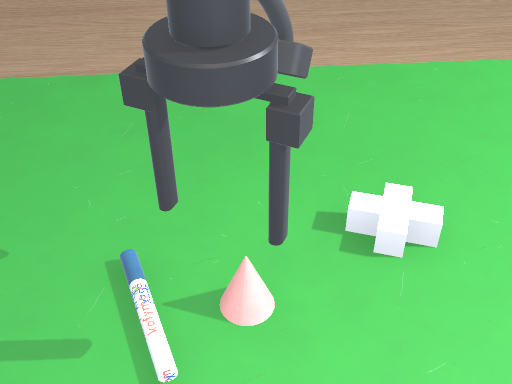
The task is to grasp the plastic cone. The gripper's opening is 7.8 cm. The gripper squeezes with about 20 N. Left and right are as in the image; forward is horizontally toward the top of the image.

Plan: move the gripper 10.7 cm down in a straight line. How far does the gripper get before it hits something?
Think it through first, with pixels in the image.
Path of the gripper's tip: (221, 221) to (227, 315)
Height above the table: 11.9 cm to 1.3 cm
Nothing is in the way.
Answer: All the way
